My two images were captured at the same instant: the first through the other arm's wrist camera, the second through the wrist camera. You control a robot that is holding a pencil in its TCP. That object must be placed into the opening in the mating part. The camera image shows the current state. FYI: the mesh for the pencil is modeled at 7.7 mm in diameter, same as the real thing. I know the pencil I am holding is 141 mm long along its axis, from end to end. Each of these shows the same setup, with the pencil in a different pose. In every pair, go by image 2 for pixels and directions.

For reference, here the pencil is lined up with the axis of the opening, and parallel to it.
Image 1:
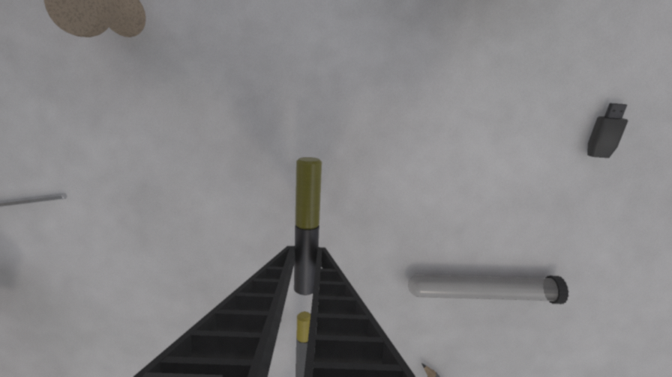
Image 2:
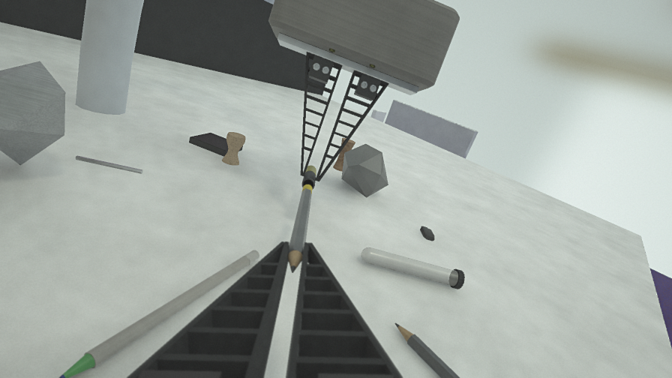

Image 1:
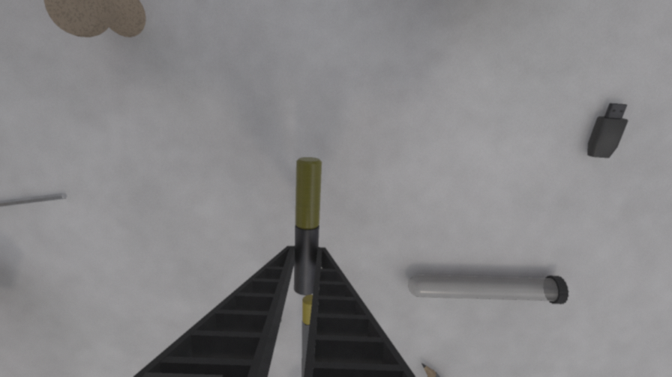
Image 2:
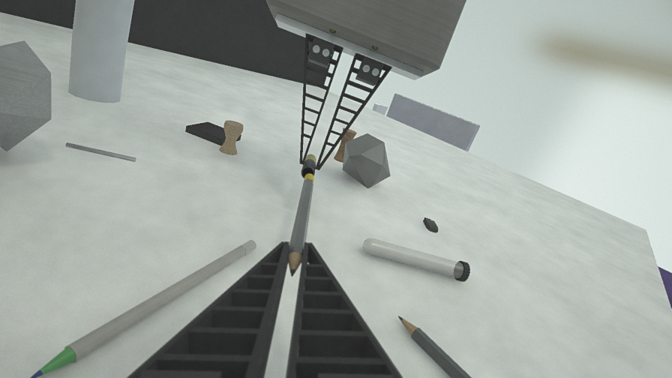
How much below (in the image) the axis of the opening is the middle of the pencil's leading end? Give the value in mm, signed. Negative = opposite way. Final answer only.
+2.7
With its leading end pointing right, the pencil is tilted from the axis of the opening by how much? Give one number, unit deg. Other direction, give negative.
+1
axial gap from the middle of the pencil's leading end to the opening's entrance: 6.2 mm

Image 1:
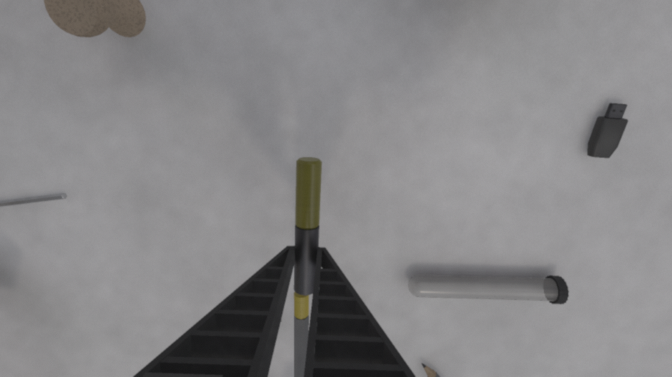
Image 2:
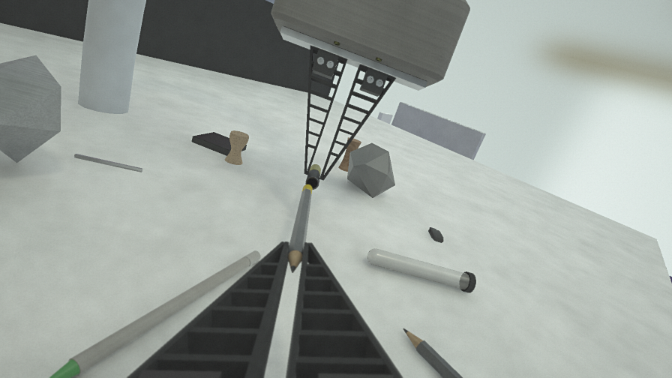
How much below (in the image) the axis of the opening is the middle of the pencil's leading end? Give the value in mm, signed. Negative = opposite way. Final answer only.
+3.6
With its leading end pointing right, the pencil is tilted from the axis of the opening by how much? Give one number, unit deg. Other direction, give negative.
-1
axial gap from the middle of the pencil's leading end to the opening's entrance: 4.4 mm

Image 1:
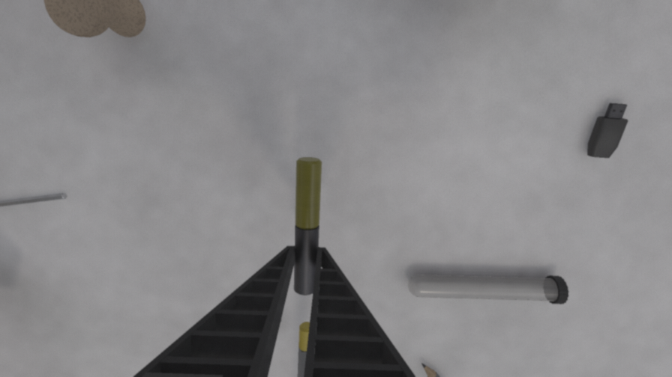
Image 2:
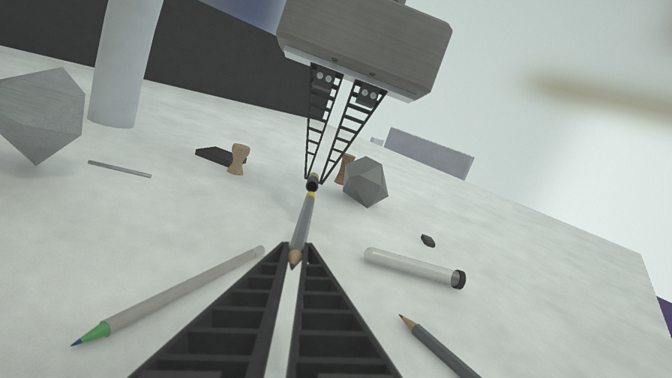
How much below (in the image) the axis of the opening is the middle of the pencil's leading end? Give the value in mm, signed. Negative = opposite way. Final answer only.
+4.1
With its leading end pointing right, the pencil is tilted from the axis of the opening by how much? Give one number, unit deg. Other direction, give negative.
+1
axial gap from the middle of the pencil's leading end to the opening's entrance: 24.0 mm

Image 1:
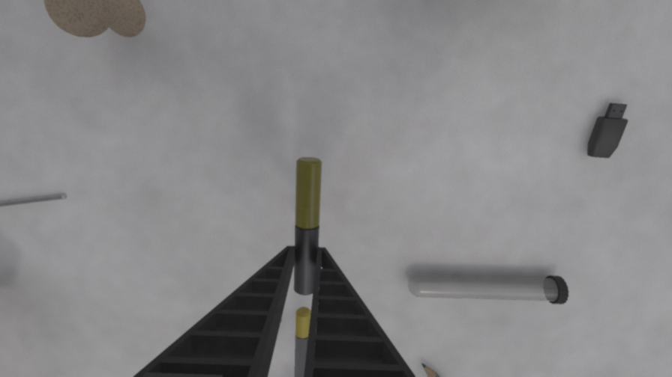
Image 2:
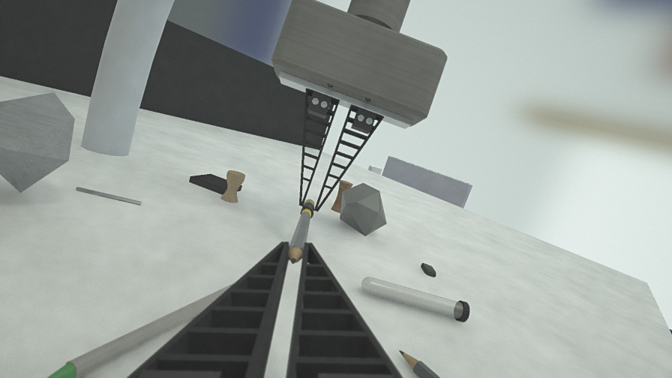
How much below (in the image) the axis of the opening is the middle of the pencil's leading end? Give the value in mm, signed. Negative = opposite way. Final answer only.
-1.4
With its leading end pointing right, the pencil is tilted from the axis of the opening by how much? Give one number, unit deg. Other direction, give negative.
0
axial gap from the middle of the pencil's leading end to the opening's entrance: 11.0 mm

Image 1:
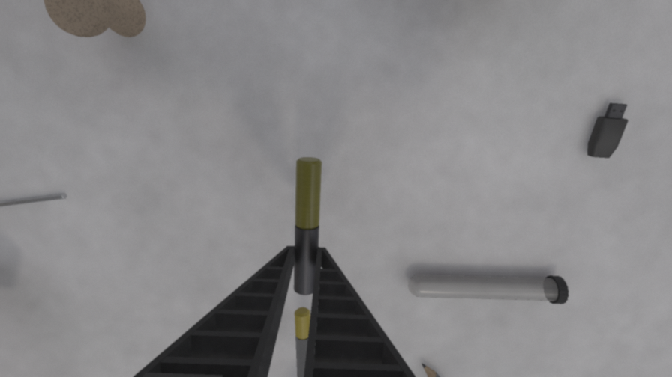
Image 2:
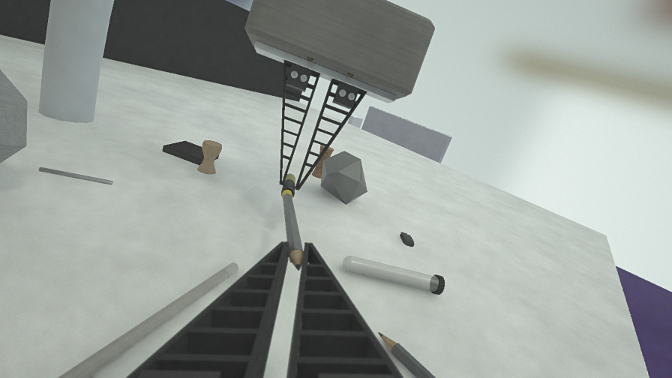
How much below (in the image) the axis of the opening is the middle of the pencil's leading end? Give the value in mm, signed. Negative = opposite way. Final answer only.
-2.3
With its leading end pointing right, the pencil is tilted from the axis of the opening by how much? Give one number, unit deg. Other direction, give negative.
-4
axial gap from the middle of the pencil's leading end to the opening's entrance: 10.6 mm
